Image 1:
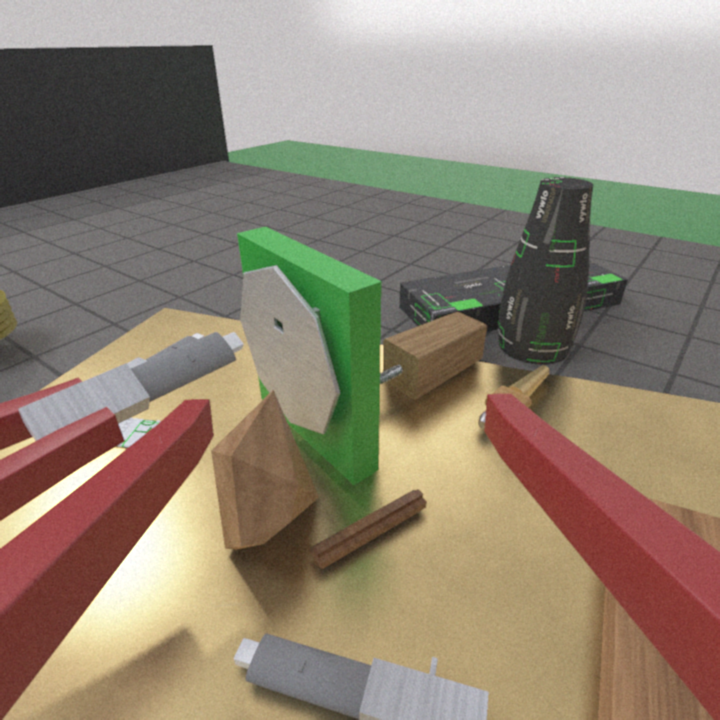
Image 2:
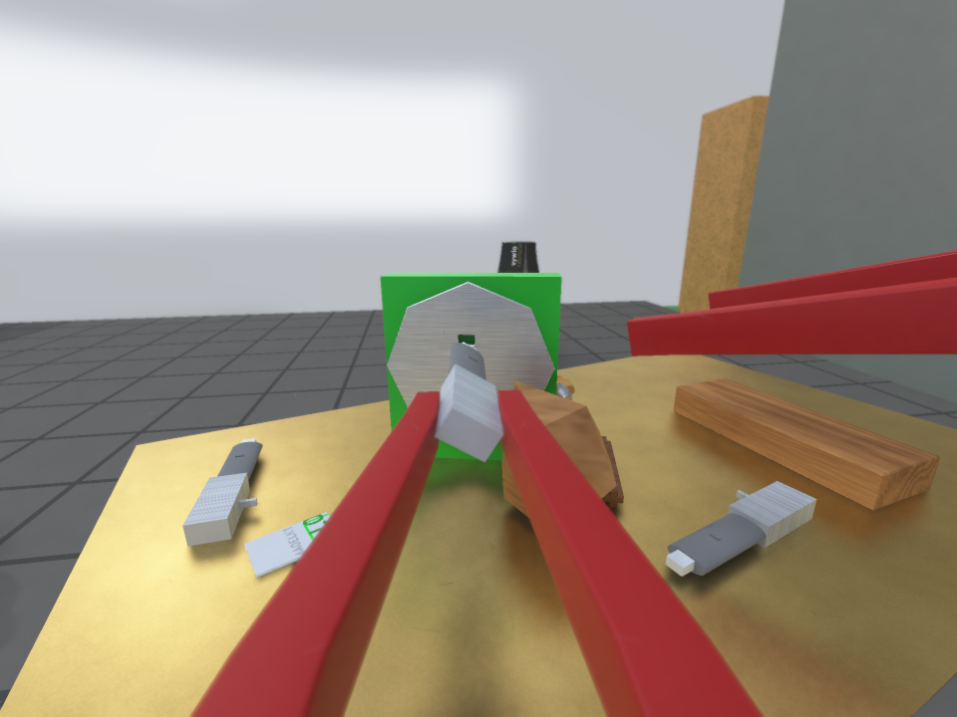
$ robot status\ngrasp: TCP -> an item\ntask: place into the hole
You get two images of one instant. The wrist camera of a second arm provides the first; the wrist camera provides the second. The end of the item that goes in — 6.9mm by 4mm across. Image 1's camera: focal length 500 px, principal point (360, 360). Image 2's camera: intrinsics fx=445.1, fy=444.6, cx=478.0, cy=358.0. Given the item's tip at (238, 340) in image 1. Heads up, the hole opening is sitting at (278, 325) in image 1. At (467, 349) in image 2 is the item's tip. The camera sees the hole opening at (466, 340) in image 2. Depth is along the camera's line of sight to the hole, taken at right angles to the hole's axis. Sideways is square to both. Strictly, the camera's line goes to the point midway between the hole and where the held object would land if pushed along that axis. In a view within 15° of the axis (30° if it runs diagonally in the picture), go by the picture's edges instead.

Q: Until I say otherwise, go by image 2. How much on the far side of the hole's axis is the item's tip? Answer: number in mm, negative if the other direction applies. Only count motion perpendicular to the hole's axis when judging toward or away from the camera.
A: -2.5
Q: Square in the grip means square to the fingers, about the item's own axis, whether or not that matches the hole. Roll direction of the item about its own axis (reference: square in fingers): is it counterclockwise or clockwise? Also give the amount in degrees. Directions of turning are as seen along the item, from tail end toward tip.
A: clockwise, 31°
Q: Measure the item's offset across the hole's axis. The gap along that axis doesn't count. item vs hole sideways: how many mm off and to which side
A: 2.3 mm, right
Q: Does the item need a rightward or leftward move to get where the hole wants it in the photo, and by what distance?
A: Leftward, 2.3 mm
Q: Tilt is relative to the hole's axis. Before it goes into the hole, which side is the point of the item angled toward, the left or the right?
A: It's angled toward the left.
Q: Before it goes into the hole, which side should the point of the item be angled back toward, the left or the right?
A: It should be angled back toward the right.
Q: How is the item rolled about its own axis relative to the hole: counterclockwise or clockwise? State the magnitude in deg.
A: clockwise, 31°
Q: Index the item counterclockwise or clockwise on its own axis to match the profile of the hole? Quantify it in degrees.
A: counterclockwise, 31°
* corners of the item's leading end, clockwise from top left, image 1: (234, 331), (243, 344), (242, 349), (232, 337)
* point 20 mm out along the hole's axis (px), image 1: (236, 339)
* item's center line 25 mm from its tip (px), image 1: (183, 365)
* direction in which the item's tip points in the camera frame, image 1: [0.70, -0.41, 0.59]
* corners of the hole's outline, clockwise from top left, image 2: (458, 334), (474, 335), (474, 345), (458, 345)
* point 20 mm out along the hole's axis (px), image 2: (460, 351)
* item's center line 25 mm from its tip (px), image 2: (468, 368)
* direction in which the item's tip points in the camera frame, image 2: [-0.03, -0.31, 0.95]
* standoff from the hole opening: 20.6 mm
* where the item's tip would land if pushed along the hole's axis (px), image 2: (472, 337)
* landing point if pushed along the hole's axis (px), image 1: (281, 325)
